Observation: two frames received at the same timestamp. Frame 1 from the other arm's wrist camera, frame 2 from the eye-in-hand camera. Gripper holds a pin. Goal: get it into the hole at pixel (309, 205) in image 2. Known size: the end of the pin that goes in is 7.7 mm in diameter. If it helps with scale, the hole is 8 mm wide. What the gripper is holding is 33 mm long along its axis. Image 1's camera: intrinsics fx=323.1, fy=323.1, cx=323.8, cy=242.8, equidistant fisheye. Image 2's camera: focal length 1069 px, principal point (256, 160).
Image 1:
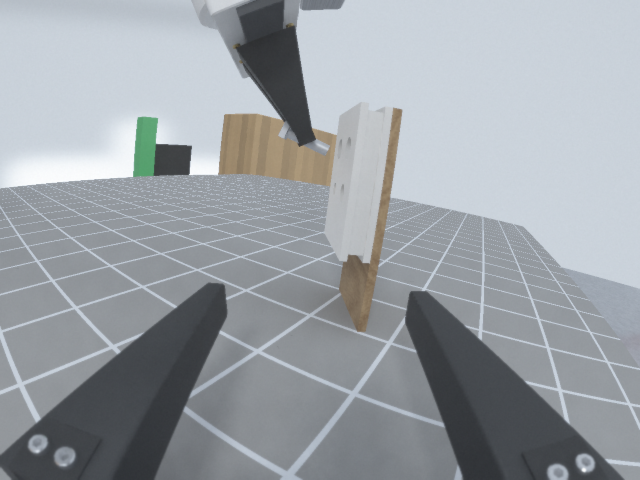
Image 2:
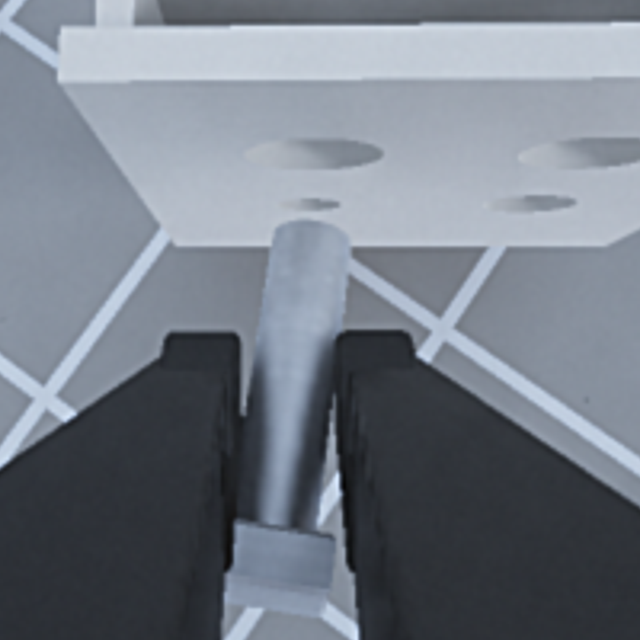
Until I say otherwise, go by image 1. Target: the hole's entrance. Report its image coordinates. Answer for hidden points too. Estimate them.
(334, 188)
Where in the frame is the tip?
(327, 150)
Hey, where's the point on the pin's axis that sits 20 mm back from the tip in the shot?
(300, 137)
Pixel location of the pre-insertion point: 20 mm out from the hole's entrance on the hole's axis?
(304, 185)
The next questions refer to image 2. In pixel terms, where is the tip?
(312, 239)
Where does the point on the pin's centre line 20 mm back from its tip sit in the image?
(284, 438)
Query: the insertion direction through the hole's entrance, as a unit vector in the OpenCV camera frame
[0.00, -0.97, 0.22]
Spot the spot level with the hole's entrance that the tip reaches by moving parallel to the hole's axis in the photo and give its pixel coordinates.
(311, 160)
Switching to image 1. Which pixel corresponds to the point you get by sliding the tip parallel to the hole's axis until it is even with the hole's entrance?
(339, 152)
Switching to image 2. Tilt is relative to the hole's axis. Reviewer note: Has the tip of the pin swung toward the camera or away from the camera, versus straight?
The tip has swung 20° away from the camera.
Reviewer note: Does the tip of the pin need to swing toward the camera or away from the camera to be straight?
The tip needs to swing 20° toward the camera.
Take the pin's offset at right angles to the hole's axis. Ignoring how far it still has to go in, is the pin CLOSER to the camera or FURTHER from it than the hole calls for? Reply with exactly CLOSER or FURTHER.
CLOSER
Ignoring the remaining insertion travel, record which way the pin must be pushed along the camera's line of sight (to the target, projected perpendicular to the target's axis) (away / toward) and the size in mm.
Away, 24 mm
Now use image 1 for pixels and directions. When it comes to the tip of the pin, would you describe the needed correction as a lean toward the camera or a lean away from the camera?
Away
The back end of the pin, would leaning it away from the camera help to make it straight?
No
